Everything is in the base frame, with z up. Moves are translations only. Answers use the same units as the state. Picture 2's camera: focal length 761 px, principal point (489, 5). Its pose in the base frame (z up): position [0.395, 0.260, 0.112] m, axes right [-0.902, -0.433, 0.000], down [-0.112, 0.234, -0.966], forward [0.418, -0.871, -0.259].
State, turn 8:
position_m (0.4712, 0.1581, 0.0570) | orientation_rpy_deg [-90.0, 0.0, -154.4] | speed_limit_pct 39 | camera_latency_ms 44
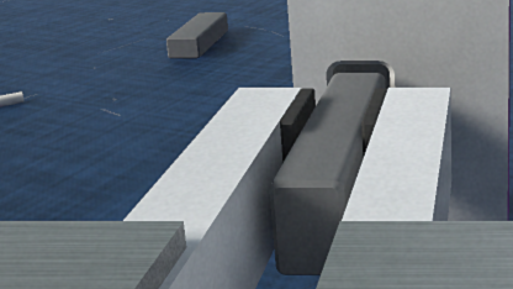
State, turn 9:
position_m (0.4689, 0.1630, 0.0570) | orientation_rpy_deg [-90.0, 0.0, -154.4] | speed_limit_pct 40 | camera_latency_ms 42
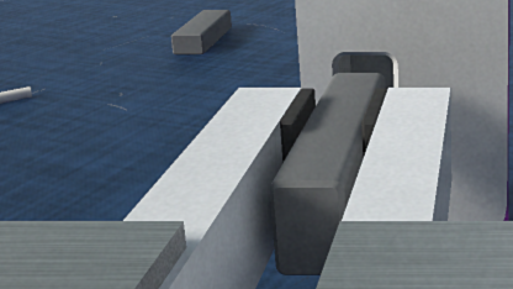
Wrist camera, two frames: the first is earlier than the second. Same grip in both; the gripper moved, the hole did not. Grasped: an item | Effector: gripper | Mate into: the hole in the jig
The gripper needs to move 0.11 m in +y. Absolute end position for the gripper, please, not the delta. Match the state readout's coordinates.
(0.4689, 0.2730, 0.0570)

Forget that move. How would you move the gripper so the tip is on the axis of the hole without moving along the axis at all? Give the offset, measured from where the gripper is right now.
(0.0000, 0.0000, 0.0002)

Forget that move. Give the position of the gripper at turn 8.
(0.4712, 0.1581, 0.0570)
